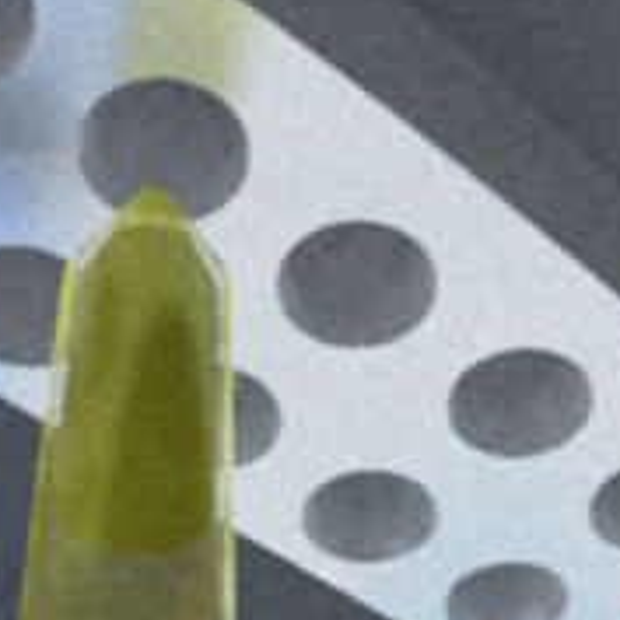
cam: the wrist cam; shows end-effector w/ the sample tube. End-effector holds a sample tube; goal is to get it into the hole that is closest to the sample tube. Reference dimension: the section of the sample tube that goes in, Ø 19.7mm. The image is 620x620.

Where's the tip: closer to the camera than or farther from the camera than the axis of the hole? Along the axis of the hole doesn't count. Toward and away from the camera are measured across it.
Farther
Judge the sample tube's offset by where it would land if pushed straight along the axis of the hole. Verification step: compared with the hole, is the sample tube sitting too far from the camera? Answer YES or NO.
YES
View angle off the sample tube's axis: 36.1°
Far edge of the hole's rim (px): (152, 224)
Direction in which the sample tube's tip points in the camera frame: [0.02, -0.77, 0.64]
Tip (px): (153, 202)
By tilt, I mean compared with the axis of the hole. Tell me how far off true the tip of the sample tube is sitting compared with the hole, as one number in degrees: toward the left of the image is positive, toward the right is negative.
2.7°
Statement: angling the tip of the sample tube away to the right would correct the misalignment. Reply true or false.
true
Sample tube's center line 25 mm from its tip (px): (144, 332)
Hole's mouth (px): (163, 153)
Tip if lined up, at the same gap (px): (157, 192)
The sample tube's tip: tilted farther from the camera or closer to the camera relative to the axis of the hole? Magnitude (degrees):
1.7° closer
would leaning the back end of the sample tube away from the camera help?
no
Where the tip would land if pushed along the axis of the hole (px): (159, 163)
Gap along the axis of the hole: 9.2 mm
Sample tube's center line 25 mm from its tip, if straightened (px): (135, 325)
